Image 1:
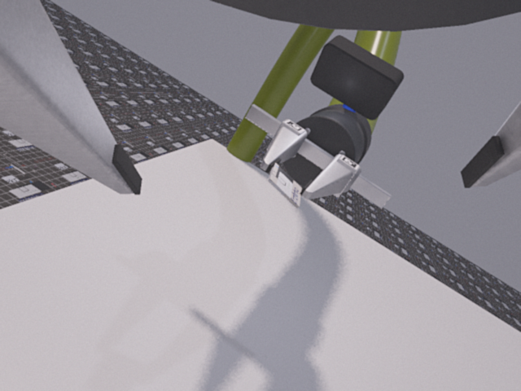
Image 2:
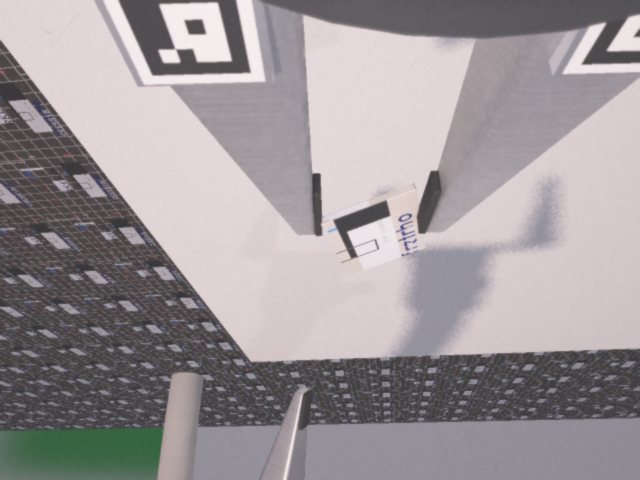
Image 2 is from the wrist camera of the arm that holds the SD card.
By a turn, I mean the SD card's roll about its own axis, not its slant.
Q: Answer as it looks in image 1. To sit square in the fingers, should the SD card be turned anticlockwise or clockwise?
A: anticlockwise
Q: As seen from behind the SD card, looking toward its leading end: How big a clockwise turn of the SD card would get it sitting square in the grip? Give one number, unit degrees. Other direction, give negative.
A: 14
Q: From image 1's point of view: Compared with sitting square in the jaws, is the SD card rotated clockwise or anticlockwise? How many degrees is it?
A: 14° clockwise
